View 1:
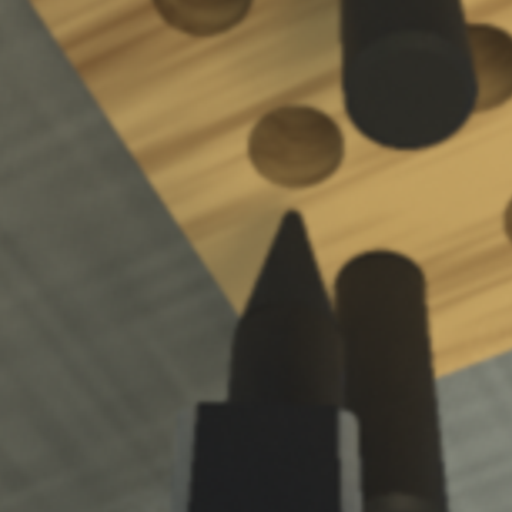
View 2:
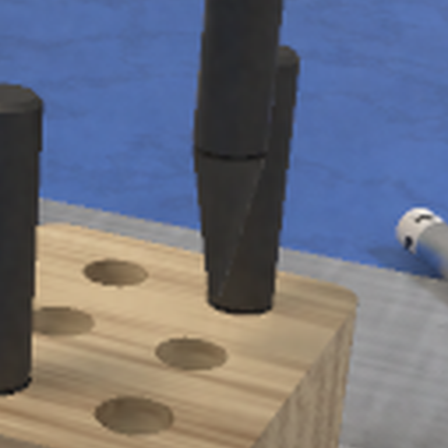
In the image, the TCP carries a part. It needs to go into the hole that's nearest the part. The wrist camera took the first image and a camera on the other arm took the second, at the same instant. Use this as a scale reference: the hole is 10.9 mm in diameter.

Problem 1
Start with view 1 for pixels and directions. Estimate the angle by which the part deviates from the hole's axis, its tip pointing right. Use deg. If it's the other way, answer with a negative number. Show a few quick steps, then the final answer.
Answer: Tip at (292, 217)
20 mm back along its center line: (288, 330)
If it were straight, that would be at (290, 331)
The difference has a component of 2.3 px left
At about 10.37 px/mm, that's 2.3 / 10.37 = 0.2 mm
Its rear end leans asin(0.2 / 20) = 1° that way, so its tip points right
=> 1

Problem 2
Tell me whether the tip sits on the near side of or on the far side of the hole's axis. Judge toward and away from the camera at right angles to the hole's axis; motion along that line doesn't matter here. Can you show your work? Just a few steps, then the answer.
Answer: View 1: tip at (292, 217), hole at (296, 147)
View 2: tip at (214, 293), hole at (191, 353)
Let g be the gap along the axis, d the offset away from view 1's camera, and s the offset to the right in view 1
s ≈ -0.3 mm
In view 1 it looks 7.5 mm out along the axis: 0.51 g + 0.86 d = 7.5
In view 2 it looks 9.1 mm out along the axis: 0.9 g + 0.3 d + 0.32 s = 9.1
Solving: g = 9.1 mm, d = 3.3 mm
=> far side
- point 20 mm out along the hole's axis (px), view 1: (294, 249)
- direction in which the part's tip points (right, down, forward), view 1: [0.05, -0.54, 0.84]
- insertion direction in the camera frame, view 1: [0.04, -0.54, 0.84]
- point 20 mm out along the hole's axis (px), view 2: (203, 227)
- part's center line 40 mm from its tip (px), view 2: (241, 26)
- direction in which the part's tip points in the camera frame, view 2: [-0.08, 0.91, 0.40]
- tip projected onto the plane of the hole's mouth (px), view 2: (209, 349)
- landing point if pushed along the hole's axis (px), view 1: (293, 173)
